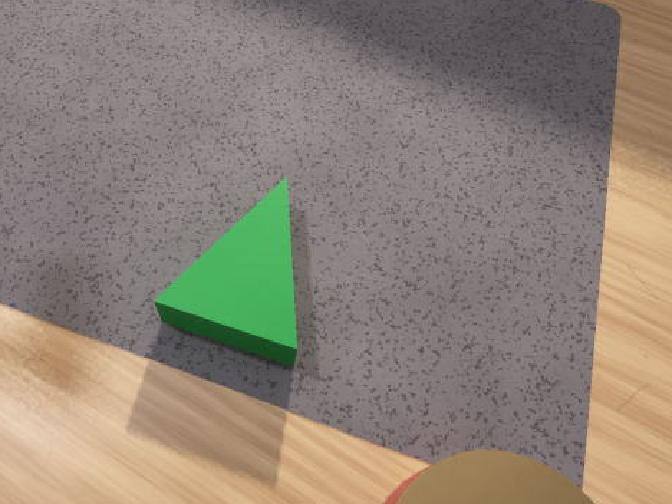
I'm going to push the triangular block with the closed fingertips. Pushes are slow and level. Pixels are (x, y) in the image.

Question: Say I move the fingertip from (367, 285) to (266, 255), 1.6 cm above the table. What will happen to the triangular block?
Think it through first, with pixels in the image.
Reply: In the image, it goes mostly left.
The center of mass is at (247, 281). Projected to the push's height, it's at (247, 276).
The push's line passes above the center of mass.
Pushing left, above the center of mass, turns it counterclockwise.
Answer: It slides, and turns counterclockwise by about 15° (seen from above).
